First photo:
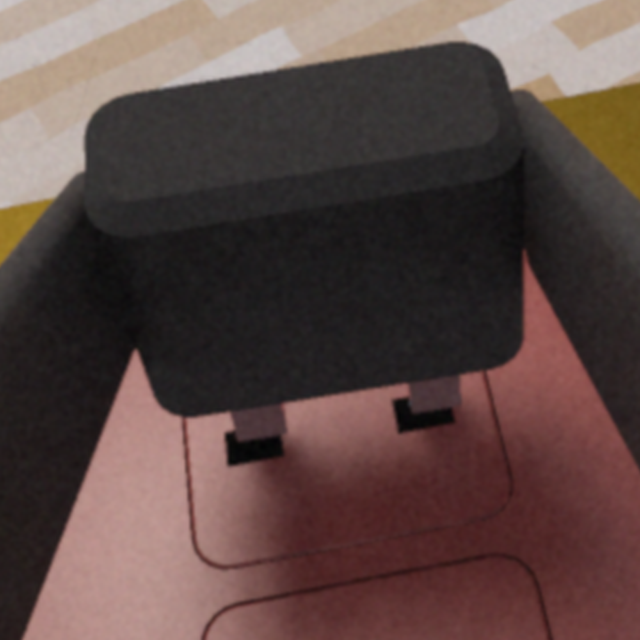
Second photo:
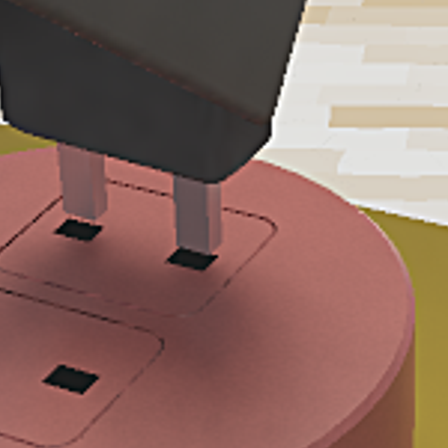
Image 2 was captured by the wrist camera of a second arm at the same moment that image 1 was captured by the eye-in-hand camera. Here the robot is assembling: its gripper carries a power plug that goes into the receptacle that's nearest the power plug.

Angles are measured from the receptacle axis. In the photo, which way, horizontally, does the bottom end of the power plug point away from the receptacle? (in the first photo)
Left
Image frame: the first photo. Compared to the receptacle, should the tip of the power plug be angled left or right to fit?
Right.
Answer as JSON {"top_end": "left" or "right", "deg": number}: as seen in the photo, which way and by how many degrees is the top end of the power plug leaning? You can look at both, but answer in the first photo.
{"top_end": "right", "deg": 2.0}
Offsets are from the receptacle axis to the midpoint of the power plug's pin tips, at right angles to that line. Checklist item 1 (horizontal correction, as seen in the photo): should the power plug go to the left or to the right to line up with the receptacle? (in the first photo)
Left
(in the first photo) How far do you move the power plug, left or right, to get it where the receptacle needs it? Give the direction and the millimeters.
2 mm left
